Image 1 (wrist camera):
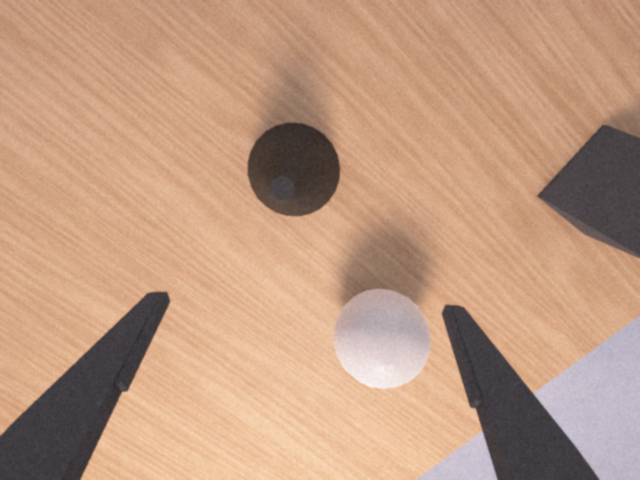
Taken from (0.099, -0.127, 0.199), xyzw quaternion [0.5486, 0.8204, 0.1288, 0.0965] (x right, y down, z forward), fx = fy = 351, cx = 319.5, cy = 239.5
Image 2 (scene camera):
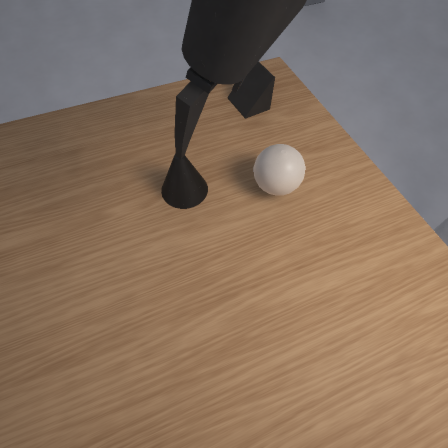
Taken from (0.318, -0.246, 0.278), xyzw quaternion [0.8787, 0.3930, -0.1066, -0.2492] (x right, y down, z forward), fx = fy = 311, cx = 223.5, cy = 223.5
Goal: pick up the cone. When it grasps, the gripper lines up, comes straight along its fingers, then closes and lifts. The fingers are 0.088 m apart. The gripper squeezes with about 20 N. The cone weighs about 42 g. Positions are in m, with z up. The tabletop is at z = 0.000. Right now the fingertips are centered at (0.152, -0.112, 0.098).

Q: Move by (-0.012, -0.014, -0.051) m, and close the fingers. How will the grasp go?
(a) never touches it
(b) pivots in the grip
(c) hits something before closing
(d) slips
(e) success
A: a
